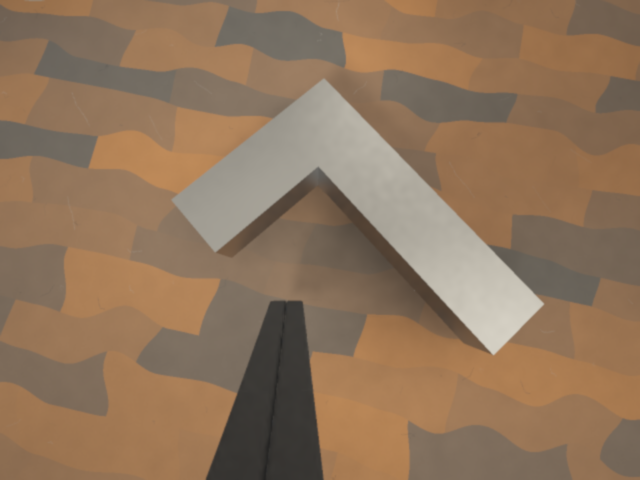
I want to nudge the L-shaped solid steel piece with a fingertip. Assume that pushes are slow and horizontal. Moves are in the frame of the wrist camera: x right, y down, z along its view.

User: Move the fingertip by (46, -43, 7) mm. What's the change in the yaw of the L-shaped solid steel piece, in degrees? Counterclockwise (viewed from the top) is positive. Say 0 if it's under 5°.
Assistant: 23

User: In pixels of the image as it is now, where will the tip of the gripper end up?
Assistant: (416, 189)
